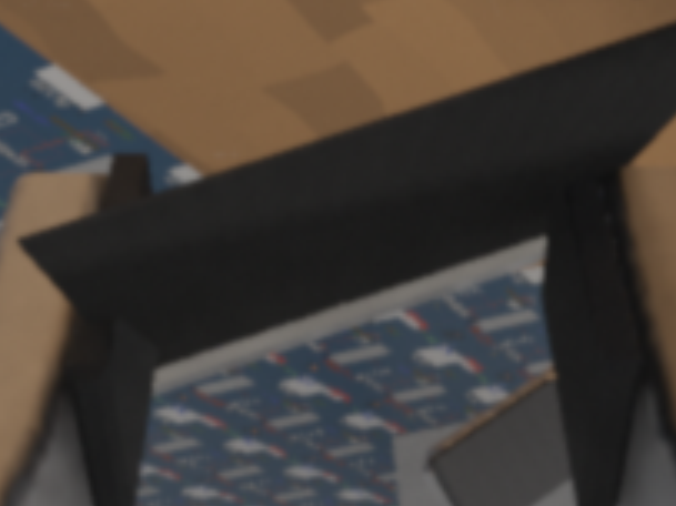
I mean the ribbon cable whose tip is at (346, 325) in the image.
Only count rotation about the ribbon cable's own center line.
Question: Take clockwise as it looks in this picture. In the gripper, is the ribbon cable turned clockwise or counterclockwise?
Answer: counterclockwise
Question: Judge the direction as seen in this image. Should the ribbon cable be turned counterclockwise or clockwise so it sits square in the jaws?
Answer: clockwise
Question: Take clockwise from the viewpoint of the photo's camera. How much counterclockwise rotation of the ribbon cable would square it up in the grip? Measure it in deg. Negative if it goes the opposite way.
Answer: -19.0
